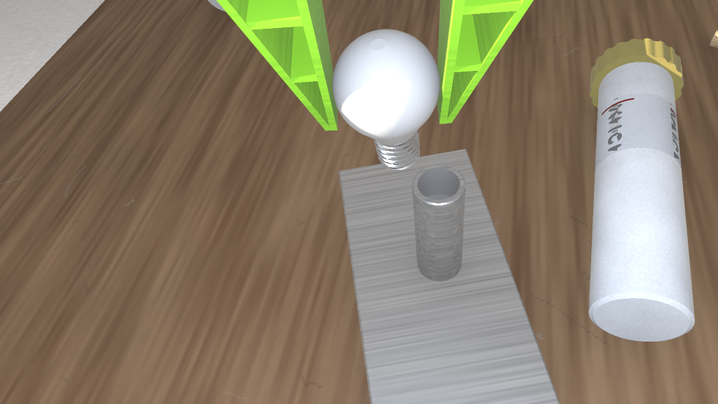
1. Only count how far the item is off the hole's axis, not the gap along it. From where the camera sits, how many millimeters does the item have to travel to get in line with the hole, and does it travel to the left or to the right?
11 mm, to the right
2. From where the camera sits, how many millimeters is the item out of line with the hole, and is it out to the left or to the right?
11 mm, to the left
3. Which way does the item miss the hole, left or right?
left
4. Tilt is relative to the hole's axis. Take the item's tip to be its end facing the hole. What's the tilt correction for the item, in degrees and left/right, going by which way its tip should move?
3° left
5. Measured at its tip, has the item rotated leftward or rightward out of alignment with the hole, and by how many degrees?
Rightward, 3°
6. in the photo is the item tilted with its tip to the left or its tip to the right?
right
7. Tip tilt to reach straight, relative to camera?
8° toward the camera.
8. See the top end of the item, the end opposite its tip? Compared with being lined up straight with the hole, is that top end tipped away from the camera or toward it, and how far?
Toward the camera, 8 degrees.
